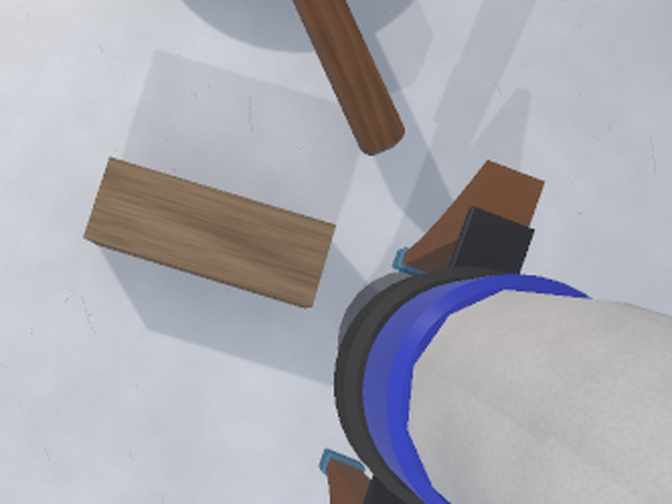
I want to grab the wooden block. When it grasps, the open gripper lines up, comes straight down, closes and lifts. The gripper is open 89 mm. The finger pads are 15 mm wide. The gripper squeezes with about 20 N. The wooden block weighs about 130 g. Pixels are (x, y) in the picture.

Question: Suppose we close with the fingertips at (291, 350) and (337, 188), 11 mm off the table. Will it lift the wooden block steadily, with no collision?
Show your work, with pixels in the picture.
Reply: Way in: clear.
The fingers overlap it by 34 mm from their tips.
Width at the pads: 41 mm
Once gripped, the pads press on it head-on.
Weight: about 130 g
Center of mass: (210, 235), 57 mm horizontally from the middle of where it's gripped
The pads can hold that.
Answer: Yes.
